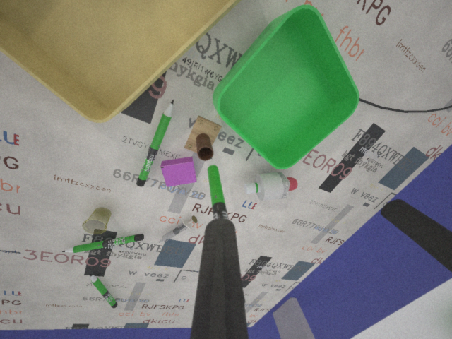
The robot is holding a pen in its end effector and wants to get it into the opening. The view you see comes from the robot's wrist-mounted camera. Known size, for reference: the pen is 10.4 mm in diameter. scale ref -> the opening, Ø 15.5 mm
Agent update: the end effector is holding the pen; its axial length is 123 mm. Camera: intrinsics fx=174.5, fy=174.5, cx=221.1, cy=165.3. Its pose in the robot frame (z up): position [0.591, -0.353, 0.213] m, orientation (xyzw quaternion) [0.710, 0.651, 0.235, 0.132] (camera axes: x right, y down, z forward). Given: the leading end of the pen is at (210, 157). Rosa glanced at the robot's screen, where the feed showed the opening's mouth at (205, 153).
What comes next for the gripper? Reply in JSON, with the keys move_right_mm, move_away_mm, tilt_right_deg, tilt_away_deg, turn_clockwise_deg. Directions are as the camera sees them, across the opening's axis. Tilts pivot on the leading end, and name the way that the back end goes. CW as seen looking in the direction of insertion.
{"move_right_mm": -4.5, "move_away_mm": -0.1, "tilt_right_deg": 2, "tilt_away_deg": -9, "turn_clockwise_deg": 0}
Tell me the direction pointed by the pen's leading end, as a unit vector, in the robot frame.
[-0.16, 0.02, -0.99]
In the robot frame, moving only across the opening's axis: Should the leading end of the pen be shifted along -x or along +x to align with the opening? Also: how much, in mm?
0.4 mm +x
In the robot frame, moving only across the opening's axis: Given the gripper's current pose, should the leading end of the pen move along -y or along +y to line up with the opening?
-y
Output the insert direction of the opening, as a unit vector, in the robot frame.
[0.00, 0.00, -1.00]
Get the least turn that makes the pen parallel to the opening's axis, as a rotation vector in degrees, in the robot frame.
[-1, -9, 0]
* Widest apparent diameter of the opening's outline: 14 px
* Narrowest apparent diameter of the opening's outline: 13 px
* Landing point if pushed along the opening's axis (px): (209, 152)
